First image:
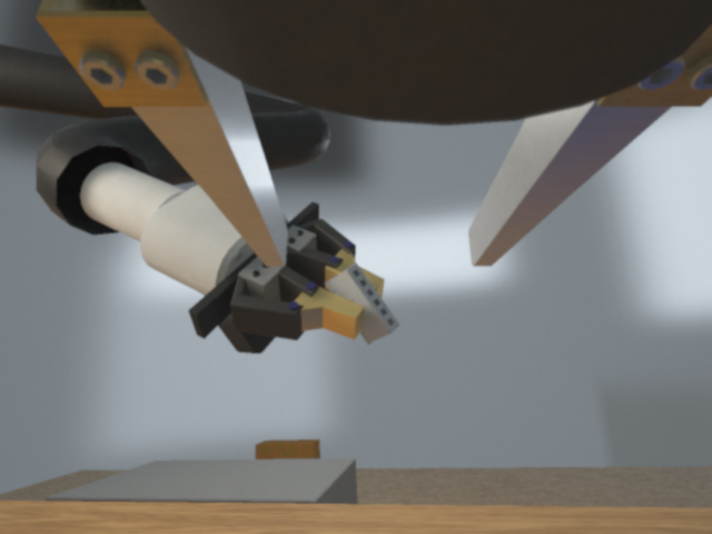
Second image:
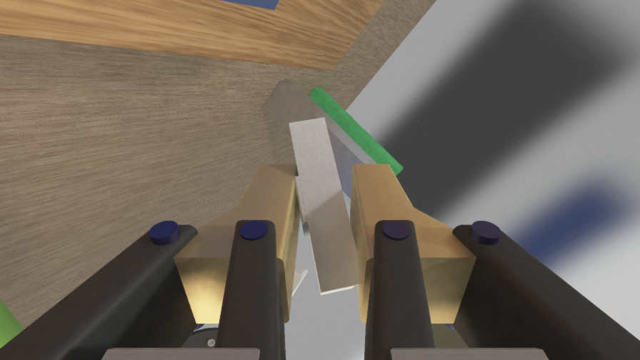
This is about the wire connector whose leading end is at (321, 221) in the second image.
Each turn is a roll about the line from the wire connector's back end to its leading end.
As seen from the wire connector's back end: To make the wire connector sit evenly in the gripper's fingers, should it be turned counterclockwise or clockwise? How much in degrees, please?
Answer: 12° clockwise

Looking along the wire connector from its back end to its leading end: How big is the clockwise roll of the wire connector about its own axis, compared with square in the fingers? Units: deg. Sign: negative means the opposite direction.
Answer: -12
